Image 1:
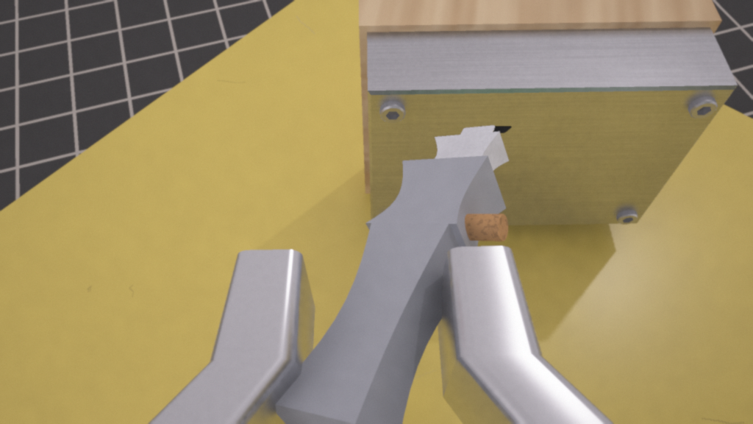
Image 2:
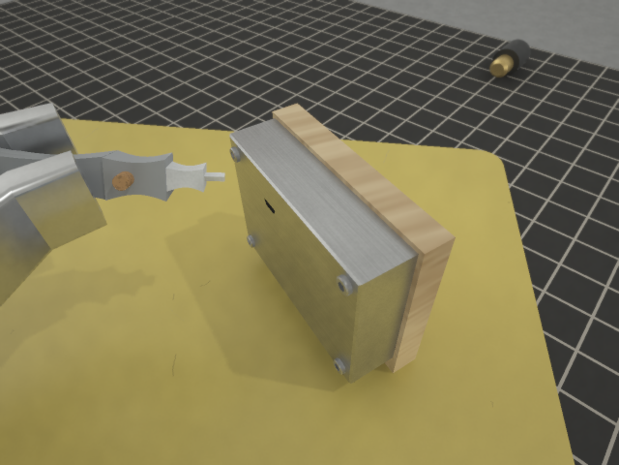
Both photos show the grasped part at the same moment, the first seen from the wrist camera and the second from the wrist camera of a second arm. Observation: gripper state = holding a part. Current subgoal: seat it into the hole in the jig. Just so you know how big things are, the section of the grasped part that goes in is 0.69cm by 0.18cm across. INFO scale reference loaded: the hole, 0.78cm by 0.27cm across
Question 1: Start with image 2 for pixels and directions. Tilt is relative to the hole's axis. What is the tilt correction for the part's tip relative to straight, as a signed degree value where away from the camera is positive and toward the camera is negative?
+13°
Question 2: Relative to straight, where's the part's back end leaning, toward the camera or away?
It's leaning away from the camera.
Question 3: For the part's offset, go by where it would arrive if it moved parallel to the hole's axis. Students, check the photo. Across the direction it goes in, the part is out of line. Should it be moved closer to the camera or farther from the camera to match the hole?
Farther
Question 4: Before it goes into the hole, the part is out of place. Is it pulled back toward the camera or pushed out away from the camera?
Pulled back
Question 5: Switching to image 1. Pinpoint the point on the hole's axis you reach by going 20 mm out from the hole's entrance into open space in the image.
(505, 200)
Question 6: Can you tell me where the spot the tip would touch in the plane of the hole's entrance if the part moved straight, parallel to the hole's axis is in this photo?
(474, 89)
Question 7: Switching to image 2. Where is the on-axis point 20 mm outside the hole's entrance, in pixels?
(216, 229)
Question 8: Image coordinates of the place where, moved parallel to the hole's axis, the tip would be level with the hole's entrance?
(256, 165)
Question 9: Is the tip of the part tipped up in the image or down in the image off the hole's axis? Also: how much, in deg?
Down, 23°
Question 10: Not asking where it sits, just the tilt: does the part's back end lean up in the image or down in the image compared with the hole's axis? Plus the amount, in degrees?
Up, 23°
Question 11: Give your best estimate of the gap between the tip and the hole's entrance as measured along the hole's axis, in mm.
11.5 mm
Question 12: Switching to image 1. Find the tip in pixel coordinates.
(480, 130)
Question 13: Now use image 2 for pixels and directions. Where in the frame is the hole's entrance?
(269, 206)
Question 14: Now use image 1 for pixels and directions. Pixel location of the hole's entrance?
(494, 129)
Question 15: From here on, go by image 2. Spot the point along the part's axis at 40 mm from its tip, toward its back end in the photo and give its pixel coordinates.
(91, 173)
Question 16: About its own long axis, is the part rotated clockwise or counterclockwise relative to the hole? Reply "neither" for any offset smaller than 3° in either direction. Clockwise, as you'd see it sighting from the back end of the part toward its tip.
Counterclockwise
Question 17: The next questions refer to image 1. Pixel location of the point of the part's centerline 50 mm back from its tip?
(384, 325)
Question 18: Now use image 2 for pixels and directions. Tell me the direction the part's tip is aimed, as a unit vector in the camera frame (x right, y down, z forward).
[0.98, 0.01, 0.17]
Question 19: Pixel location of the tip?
(224, 177)
